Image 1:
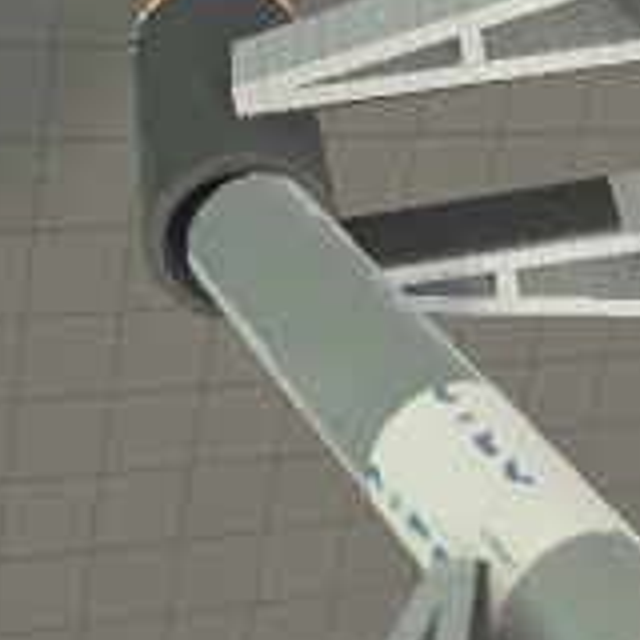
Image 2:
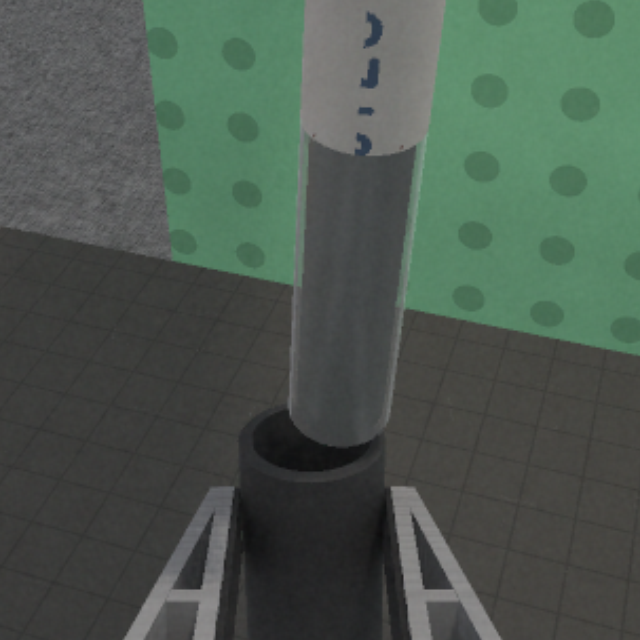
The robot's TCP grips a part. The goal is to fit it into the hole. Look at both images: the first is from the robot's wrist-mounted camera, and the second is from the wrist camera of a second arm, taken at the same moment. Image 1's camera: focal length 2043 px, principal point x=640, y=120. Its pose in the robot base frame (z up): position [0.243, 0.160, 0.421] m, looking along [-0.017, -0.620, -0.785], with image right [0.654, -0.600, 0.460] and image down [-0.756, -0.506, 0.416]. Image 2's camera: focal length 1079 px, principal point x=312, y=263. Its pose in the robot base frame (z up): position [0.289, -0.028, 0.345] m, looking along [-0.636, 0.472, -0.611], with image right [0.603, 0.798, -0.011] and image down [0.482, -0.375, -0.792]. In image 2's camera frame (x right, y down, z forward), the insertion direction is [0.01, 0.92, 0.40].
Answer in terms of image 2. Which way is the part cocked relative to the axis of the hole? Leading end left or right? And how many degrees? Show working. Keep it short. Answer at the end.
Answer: Leading end at x=339, y=411
50 mm back along its center line: x=364, y=123
If it were straight, that would be at x=337, y=75
The difference has a component of 23.4 px right
At about 8.22 px/mm, that's 23.4 / 8.22 = 2.8 mm
Its back end leans asin(2.8 / 50) = 3° that way, so its leading end points left
Final answer: Left, 3 deg
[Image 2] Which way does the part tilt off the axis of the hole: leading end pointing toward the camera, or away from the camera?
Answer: Away
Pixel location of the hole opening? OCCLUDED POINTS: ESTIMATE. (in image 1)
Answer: x=243, y=241
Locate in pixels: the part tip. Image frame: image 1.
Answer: x=250, y=232
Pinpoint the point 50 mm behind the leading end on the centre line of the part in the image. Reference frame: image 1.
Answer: x=442, y=454
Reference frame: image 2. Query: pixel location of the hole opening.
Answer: x=311, y=437
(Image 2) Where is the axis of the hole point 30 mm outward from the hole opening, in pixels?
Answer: x=308, y=252
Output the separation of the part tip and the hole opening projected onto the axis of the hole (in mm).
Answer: 5.0 mm
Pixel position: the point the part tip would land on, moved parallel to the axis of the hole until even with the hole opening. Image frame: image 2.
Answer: x=339, y=440
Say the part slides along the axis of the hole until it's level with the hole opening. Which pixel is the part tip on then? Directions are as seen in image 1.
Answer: x=246, y=209
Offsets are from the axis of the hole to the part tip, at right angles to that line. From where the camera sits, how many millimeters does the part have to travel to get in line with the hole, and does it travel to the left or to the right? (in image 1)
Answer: 0.8 mm, to the left
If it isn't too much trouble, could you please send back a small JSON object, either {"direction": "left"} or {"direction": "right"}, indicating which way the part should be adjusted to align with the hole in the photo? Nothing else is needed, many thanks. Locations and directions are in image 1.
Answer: {"direction": "left"}
